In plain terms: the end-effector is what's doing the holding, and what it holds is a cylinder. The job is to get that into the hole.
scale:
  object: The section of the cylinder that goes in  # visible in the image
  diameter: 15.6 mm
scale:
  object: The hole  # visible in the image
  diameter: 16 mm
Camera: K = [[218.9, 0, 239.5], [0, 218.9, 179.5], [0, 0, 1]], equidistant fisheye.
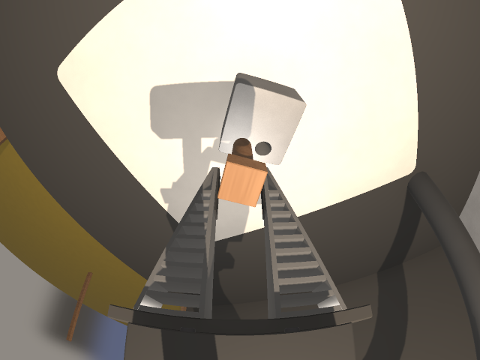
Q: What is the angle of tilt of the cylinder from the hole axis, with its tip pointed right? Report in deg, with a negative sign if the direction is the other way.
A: -1
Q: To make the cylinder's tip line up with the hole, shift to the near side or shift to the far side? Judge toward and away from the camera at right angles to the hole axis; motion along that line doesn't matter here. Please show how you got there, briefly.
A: Tip at (242, 146), hole at (263, 148)
Gap along the axis ≈ 19.3 mm
Pushed straight in, it lands at (242, 136)
Its miss has a component of 14.5 px to the near side
Scale that way ≈ 0.93 px/mm
Offset = 14.5 / 0.93 = 15.6 mm
Answer: Far side
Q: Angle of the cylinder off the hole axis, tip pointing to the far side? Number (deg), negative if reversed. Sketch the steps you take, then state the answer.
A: Tip at (242, 146)
50 mm back along its center line: (241, 167)
If it were straight, that would be at (242, 185)
The difference has a component of 16.6 px to the near side
At about 1.22 px/mm, that's 16.6 / 1.22 = 13.6 mm
Its rear end leans asin(13.6 / 50) = 16° that way, so its tip points to the far side
Answer: 16
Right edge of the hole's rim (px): (271, 148)
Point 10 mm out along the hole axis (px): (264, 154)
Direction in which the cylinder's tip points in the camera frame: [0.01, -0.40, 0.92]
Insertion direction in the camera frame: [0.00, -0.64, 0.77]
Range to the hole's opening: 21.0 cm
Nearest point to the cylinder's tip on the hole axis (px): (265, 160)
